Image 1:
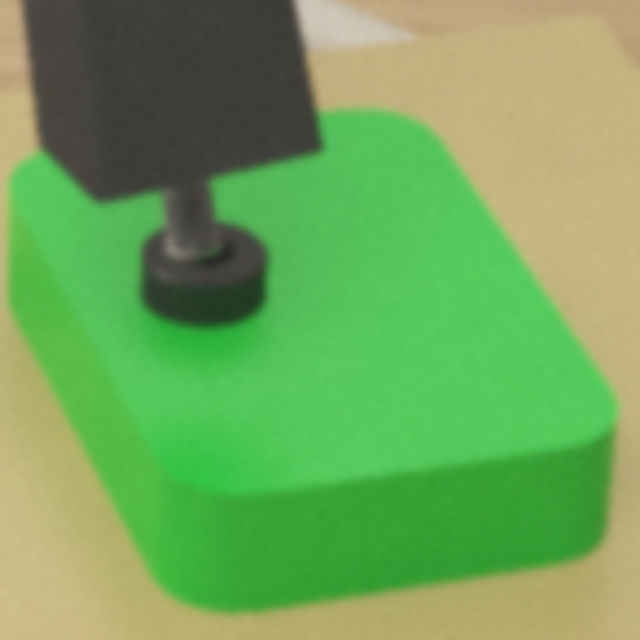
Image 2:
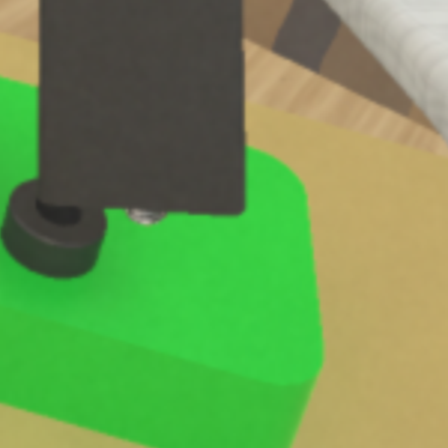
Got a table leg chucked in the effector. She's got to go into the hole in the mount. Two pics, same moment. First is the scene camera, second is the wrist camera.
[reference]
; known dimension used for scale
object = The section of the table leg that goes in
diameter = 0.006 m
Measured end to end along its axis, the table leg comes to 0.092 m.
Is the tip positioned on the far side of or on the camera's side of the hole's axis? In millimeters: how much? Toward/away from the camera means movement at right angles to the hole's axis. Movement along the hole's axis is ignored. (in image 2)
camera's side, 4 mm

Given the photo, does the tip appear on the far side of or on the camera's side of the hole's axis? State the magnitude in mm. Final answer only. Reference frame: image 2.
camera's side, 4 mm

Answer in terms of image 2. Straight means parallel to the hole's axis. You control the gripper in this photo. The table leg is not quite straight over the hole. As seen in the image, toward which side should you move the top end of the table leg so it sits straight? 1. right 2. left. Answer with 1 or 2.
1

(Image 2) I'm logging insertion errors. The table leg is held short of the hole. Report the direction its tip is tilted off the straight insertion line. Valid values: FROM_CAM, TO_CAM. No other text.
FROM_CAM

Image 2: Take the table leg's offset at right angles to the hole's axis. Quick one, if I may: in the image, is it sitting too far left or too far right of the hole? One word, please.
right

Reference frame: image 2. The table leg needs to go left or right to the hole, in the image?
Left
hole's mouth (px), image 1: [204, 250]
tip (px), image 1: [195, 250]
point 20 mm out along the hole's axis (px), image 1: [210, 93]
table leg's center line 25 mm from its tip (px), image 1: [161, 30]
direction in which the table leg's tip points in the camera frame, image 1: [0.15, 0.92, 0.35]
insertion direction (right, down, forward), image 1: [-0.02, 0.83, 0.55]
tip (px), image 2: [146, 210]
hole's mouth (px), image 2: [59, 209]
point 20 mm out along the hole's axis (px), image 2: [93, 90]
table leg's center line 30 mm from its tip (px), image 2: [144, 24]
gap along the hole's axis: 7 mm
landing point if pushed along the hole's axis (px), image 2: [133, 253]
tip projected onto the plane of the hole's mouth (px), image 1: [193, 307]

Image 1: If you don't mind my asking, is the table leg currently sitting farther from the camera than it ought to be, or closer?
closer
